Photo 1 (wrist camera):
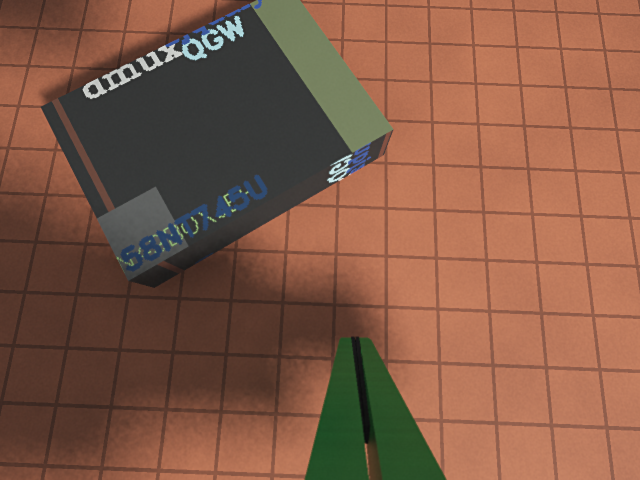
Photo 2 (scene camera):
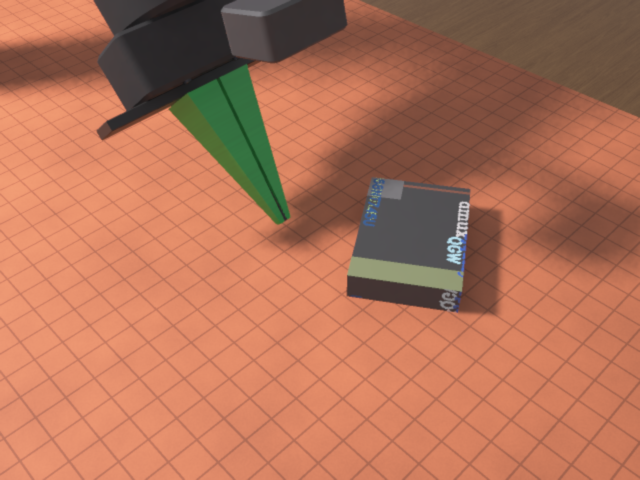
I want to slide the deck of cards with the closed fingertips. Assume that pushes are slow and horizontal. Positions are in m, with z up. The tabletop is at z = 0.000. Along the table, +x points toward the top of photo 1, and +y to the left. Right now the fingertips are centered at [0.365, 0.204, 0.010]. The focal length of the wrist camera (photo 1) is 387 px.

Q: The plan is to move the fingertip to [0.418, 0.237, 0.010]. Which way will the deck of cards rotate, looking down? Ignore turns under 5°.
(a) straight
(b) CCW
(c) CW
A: a

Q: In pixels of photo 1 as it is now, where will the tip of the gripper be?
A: [240, 159]

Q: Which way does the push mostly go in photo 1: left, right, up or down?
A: up

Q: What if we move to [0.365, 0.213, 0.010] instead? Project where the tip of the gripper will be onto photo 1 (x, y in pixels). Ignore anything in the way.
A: [321, 344]

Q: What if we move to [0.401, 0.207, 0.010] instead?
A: [339, 214]
